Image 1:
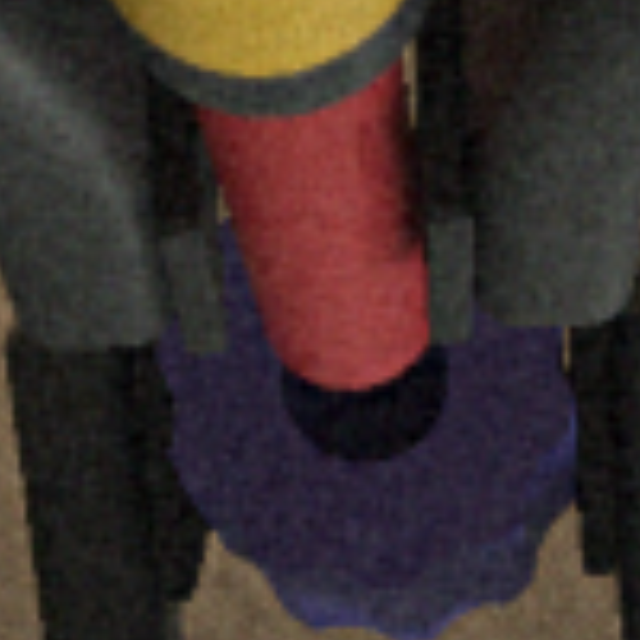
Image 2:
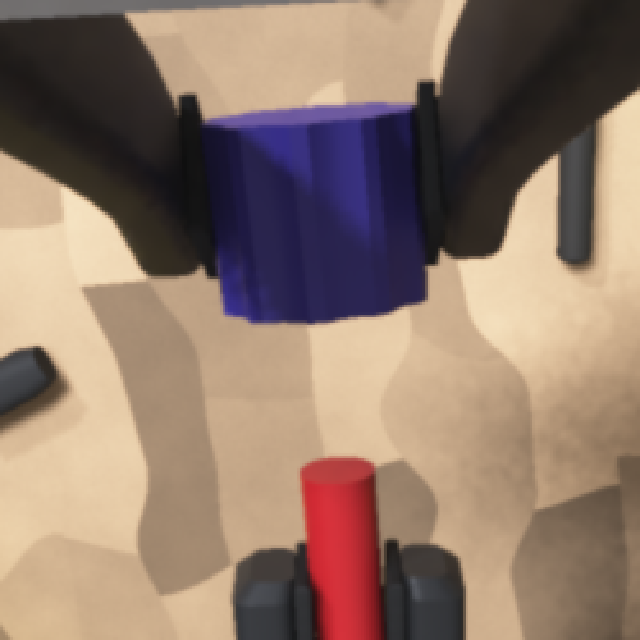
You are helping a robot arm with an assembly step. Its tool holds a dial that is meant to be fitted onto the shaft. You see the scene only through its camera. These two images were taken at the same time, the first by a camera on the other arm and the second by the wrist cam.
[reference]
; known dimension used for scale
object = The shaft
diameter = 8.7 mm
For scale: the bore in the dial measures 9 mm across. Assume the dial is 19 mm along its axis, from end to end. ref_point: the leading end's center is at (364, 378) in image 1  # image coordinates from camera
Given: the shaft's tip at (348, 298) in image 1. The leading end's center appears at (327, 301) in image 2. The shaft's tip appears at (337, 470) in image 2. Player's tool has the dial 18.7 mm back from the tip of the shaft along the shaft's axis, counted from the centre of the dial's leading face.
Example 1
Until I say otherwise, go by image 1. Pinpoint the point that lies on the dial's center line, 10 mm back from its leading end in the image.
(379, 420)
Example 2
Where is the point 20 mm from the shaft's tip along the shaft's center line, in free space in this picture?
(375, 416)
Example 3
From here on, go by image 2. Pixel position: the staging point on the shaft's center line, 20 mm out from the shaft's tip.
(322, 293)
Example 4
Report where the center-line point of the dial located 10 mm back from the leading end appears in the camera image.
(317, 204)
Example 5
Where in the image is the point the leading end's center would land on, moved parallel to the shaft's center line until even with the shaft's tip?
(340, 464)
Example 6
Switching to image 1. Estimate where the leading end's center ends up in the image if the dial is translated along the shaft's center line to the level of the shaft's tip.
(338, 264)
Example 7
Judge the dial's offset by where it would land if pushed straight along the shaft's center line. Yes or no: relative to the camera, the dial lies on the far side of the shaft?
Yes
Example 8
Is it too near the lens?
No
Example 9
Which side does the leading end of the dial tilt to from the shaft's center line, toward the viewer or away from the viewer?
Toward
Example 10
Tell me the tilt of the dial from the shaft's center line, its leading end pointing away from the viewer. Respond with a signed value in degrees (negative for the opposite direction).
-3
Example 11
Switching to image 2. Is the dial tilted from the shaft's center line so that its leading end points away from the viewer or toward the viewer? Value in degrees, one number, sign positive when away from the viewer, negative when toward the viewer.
-3
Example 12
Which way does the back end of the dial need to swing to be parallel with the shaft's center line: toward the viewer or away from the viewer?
Toward
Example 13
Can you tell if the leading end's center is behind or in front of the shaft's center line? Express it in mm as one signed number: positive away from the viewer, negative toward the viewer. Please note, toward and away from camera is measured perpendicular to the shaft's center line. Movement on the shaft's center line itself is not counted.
1.7
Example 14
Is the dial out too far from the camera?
Yes
